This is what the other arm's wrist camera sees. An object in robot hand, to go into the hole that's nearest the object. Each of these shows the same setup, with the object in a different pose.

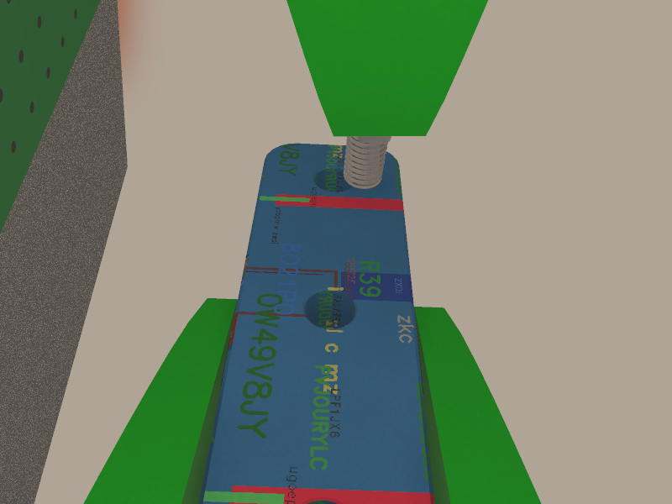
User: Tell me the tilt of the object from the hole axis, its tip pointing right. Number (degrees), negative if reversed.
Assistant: -2
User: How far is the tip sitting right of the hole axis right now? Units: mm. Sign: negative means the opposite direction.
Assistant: 6.9
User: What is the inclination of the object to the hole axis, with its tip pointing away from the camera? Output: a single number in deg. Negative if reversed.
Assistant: 5
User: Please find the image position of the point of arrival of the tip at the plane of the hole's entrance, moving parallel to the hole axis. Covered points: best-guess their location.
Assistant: [362, 178]

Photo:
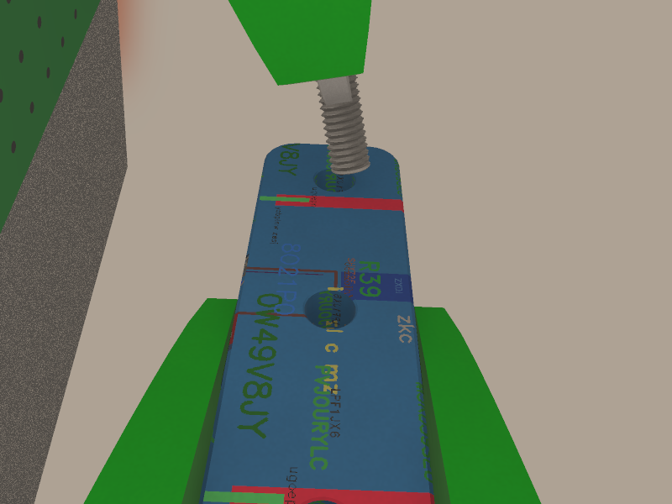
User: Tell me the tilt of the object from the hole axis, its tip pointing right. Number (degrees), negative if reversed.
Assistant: 12
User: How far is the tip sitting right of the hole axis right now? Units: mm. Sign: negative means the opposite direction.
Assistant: 3.9
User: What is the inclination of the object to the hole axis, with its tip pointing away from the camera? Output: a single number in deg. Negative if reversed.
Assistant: -18
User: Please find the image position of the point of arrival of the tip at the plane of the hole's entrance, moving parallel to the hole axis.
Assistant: [349, 182]

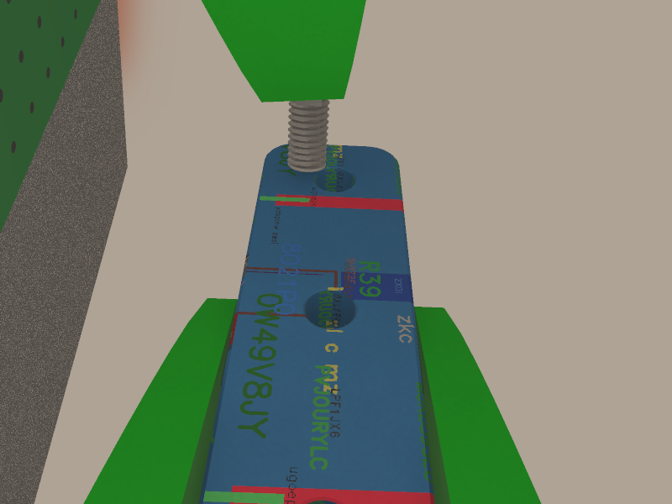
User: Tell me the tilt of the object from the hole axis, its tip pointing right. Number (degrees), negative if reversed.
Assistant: -1
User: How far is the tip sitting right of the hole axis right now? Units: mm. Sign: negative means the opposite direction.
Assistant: -7.2
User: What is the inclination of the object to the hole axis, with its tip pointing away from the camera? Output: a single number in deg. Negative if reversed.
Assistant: -13
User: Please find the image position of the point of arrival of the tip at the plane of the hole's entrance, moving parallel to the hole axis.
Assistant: [306, 171]
